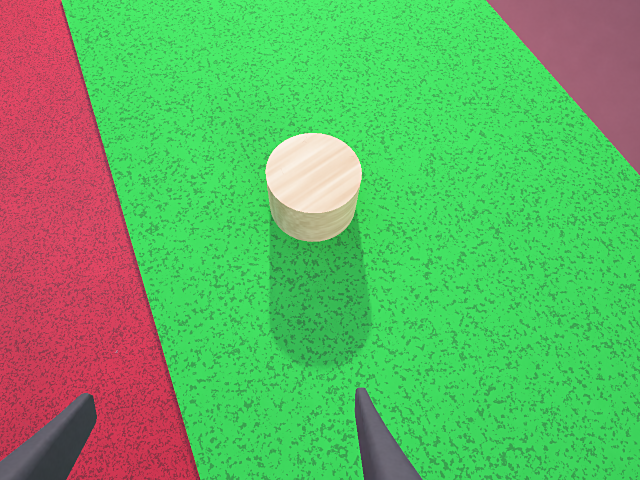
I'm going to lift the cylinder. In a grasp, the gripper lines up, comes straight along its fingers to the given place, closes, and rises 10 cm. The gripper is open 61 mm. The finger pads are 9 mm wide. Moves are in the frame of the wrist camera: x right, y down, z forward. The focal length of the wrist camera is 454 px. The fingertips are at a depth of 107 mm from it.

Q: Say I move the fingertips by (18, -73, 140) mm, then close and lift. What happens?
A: It's held firmly, and lifts cleanly.

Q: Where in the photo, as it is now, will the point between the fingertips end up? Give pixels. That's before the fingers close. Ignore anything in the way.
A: (313, 176)

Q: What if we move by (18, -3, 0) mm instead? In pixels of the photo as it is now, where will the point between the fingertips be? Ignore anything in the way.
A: (301, 392)

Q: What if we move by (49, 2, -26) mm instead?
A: (471, 465)

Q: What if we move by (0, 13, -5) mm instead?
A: (222, 470)

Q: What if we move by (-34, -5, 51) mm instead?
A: (159, 337)

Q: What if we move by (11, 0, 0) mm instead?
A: (270, 403)

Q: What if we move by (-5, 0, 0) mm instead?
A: (204, 403)

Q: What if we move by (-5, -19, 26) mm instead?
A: (227, 307)
